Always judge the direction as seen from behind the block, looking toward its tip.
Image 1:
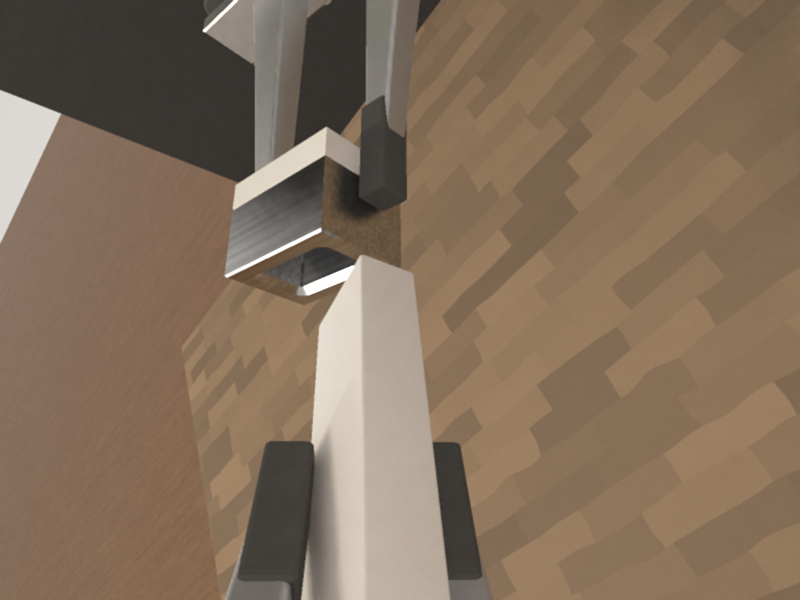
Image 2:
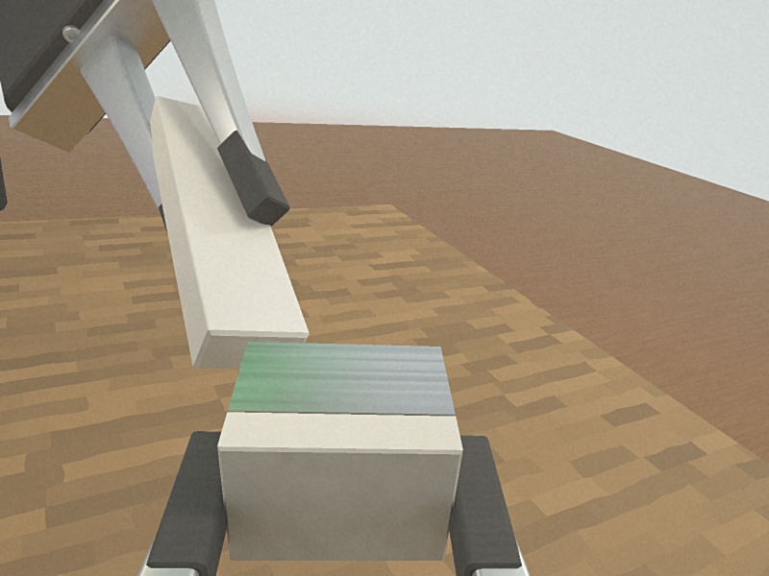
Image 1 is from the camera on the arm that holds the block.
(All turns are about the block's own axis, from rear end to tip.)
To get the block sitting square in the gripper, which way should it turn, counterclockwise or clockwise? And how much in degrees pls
Counterclockwise, 24.3°

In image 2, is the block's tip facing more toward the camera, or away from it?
Toward
